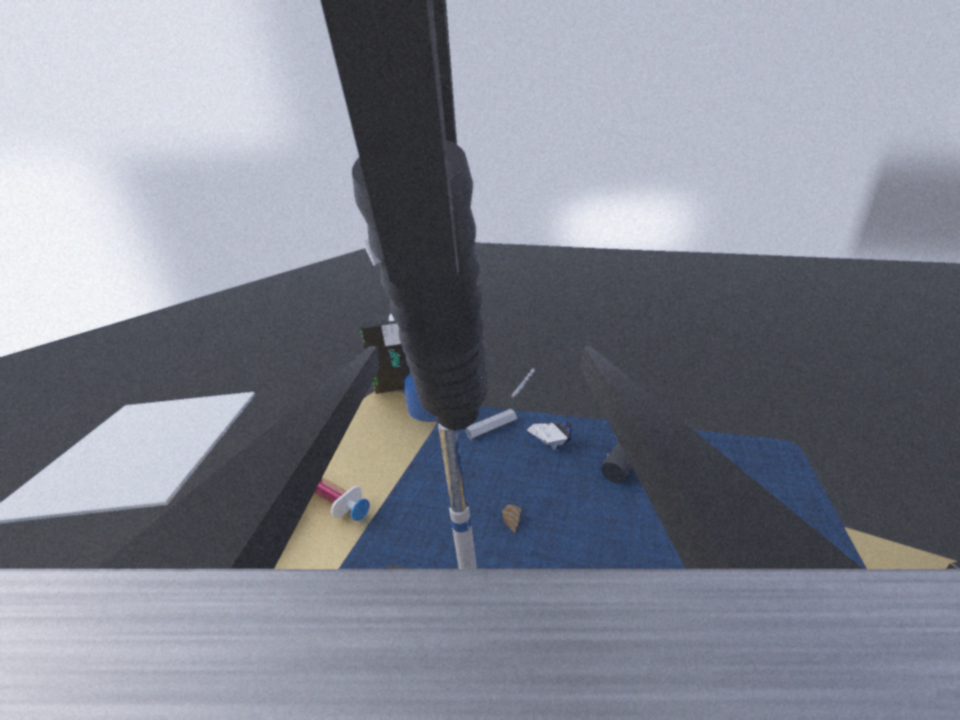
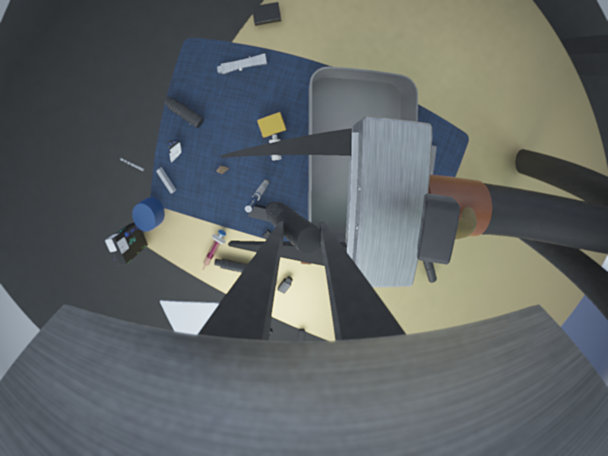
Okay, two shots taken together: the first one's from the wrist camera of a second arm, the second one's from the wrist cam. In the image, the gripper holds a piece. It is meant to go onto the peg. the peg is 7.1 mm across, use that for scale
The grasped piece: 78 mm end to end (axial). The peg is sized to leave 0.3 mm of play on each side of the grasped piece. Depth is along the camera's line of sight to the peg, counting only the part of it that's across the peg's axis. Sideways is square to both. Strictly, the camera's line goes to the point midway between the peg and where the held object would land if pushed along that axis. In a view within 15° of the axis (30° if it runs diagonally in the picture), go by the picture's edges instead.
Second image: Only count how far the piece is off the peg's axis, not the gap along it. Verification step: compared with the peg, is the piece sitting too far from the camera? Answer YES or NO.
NO

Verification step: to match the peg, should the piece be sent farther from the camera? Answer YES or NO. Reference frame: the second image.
YES

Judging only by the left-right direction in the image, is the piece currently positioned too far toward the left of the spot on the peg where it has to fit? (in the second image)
No

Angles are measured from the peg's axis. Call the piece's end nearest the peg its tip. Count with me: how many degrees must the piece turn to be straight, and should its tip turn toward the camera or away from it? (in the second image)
14 degrees, toward the camera.

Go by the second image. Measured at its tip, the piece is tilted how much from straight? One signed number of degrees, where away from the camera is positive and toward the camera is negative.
+14°

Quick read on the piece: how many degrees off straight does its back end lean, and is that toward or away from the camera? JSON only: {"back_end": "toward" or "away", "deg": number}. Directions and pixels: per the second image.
{"back_end": "toward", "deg": 14}

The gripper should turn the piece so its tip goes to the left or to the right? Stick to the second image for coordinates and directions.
So the tip goes to the right.

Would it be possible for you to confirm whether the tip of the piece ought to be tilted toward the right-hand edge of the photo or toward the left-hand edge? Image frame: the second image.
It ought to be tilted toward the right-hand edge.

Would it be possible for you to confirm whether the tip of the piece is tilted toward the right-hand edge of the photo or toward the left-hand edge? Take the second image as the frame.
It is tilted toward the left-hand edge.
